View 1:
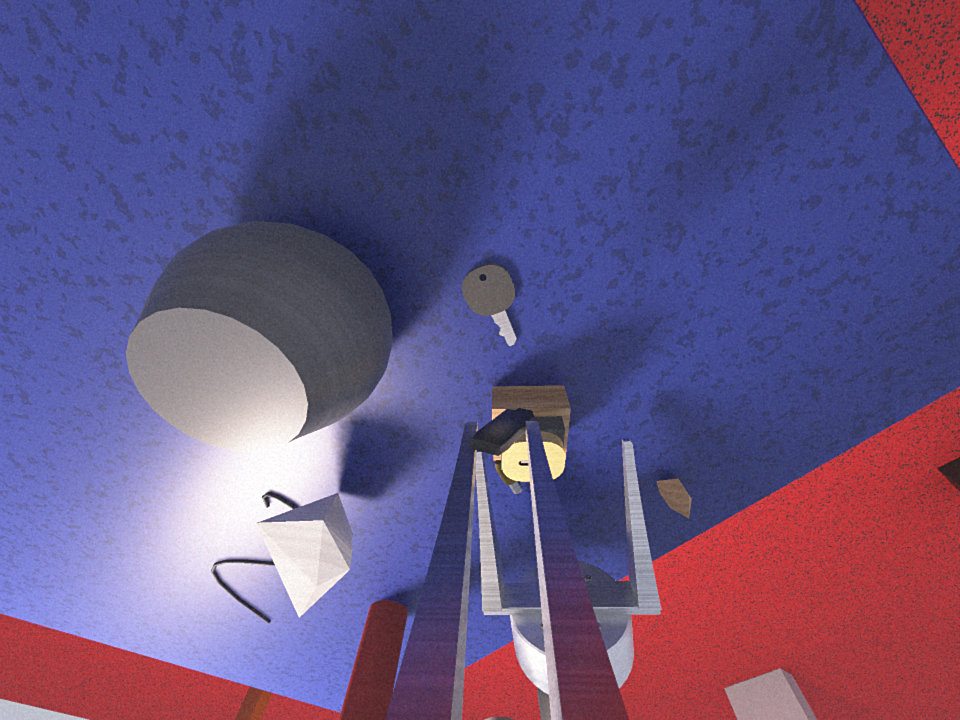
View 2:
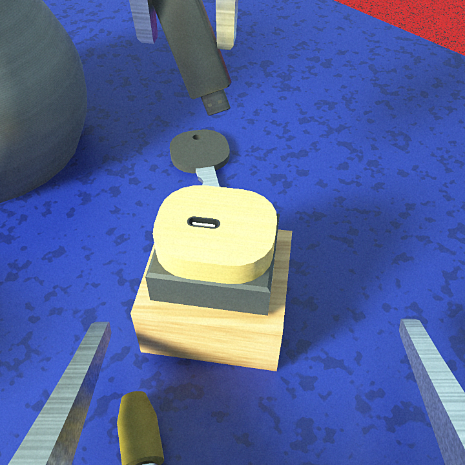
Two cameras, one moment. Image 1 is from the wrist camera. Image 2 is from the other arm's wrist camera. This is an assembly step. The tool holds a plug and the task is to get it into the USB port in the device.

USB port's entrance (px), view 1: (526, 463)
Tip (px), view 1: (525, 411)
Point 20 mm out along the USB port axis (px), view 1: (529, 492)
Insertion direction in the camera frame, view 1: [0.03, -0.50, 0.87]
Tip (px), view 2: (219, 111)
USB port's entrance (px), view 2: (203, 222)
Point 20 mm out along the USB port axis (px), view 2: (200, 169)
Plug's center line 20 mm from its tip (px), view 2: (196, 52)
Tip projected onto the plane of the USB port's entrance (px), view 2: (219, 132)
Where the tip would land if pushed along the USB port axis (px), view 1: (524, 401)

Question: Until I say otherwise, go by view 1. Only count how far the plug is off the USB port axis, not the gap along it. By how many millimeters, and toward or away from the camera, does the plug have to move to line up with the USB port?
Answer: 42.8 mm away from the camera.

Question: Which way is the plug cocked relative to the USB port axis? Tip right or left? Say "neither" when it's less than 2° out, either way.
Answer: Right

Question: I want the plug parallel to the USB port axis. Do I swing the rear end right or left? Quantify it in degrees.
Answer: 22.0° right

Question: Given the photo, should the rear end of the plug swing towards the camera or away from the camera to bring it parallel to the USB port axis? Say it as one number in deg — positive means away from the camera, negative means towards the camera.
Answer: +21.3

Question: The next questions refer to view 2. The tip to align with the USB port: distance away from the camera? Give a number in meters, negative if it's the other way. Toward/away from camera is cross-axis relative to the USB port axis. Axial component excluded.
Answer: -0.0424

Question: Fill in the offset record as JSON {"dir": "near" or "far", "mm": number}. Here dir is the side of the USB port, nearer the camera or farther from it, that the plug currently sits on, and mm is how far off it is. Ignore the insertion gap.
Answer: {"dir": "far", "mm": 42.4}

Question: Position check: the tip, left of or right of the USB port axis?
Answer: Right

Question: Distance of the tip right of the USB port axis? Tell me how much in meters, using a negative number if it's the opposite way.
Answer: +0.0059
